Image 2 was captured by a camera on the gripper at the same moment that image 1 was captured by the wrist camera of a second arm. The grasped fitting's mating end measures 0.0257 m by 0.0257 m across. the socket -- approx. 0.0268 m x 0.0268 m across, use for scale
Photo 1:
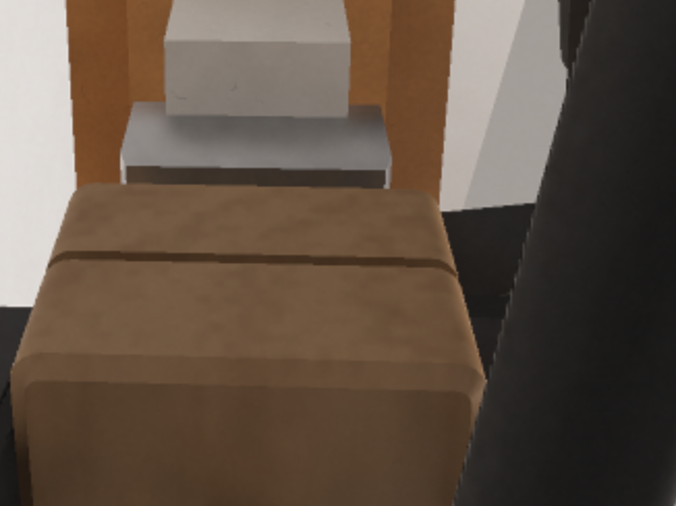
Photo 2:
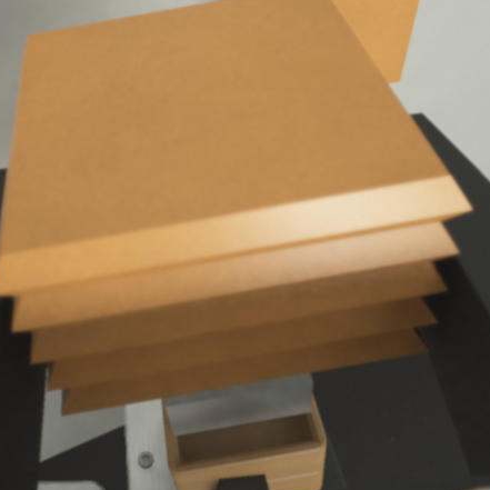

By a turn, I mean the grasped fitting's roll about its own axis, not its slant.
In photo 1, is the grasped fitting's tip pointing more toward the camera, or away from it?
toward
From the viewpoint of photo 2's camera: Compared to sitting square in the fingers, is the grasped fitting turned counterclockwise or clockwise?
counterclockwise
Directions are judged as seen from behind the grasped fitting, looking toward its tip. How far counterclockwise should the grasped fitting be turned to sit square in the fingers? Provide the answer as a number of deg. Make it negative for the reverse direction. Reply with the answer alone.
-4
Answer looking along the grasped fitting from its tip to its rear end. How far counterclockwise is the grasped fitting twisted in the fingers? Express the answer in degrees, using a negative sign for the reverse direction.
-4
